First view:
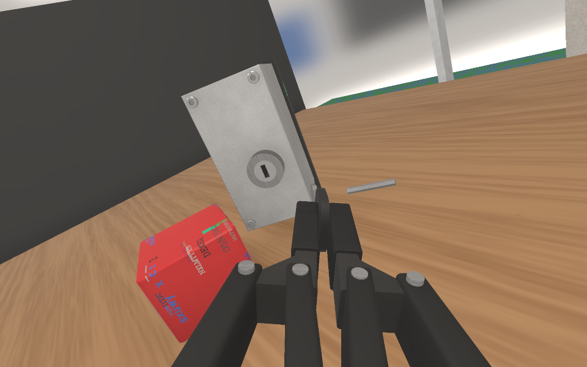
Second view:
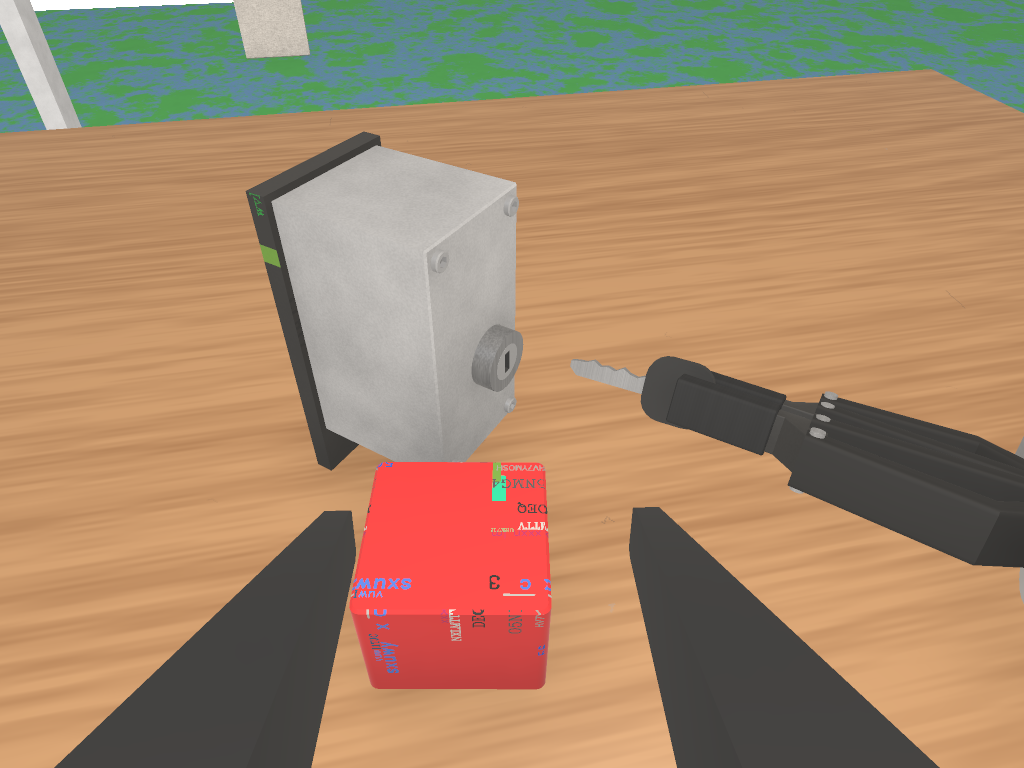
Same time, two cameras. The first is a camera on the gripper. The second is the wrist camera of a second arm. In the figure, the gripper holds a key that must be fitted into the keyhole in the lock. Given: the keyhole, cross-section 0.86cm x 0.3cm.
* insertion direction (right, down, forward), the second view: [-0.86, -0.34, 0.38]
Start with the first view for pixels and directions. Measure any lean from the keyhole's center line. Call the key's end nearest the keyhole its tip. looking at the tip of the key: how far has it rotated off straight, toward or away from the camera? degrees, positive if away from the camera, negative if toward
+3°
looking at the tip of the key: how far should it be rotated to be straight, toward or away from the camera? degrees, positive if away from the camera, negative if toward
-3°
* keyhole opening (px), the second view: (507, 361)
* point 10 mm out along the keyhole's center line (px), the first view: (262, 177)
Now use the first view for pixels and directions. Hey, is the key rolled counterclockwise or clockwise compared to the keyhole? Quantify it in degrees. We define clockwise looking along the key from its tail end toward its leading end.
clockwise, 22°
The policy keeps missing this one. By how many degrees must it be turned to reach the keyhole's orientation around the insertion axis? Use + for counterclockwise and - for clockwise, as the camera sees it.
22°
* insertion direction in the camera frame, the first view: [0.05, -0.39, 0.92]
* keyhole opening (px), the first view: (265, 171)
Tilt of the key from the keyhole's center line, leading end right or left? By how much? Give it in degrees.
left, 4°
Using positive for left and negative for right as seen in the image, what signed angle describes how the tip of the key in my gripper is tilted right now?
4°
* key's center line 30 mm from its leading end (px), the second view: (645, 383)
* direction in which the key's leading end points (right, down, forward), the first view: [-0.02, -0.34, 0.94]
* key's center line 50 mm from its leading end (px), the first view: (322, 227)
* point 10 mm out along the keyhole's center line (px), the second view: (531, 371)
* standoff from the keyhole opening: 13.5 mm
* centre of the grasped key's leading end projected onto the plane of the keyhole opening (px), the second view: (541, 351)
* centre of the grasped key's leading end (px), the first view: (312, 185)
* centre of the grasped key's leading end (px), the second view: (571, 362)
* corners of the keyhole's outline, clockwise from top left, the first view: (260, 165), (264, 164), (269, 176), (265, 178)
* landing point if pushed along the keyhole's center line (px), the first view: (312, 177)
